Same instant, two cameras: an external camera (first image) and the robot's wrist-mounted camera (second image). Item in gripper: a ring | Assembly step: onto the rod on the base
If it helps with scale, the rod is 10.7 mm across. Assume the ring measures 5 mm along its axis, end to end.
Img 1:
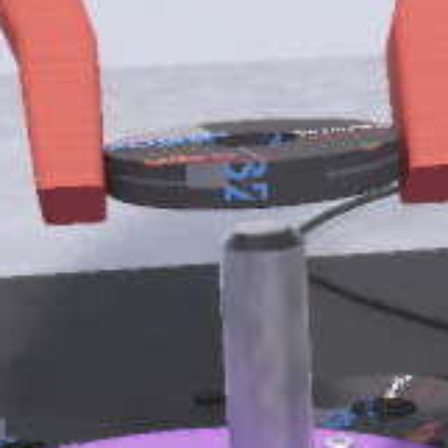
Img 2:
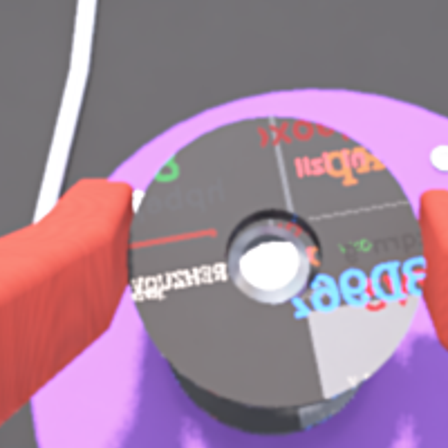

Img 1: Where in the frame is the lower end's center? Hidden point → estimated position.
(253, 182)
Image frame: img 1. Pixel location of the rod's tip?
(261, 227)
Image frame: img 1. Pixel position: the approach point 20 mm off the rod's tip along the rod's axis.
(253, 64)
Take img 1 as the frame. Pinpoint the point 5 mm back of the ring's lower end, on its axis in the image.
(251, 142)
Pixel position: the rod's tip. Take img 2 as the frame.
(268, 260)
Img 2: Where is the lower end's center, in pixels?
(272, 264)
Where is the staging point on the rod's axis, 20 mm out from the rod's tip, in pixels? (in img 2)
(269, 216)
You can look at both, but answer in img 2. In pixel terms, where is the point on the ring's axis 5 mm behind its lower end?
(273, 255)
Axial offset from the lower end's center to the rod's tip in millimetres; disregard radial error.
5.2 mm
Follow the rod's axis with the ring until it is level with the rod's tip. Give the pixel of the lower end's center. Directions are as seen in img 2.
(272, 274)
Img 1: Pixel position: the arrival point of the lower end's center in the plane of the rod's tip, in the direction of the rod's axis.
(255, 224)
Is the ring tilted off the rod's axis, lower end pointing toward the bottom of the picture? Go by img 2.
no
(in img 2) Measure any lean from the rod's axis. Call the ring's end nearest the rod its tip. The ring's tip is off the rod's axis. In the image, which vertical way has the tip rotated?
Up
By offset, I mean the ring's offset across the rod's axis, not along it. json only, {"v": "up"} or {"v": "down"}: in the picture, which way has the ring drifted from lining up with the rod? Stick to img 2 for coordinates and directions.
{"v": "down"}
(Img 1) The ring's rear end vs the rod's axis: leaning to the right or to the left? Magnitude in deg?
1° left
